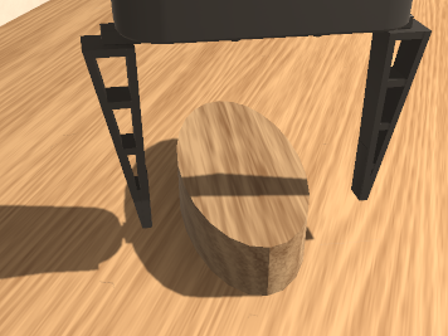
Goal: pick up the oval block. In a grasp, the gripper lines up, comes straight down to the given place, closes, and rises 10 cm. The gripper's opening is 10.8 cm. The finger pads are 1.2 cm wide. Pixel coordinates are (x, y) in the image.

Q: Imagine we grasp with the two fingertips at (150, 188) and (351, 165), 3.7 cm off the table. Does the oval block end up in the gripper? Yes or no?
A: No
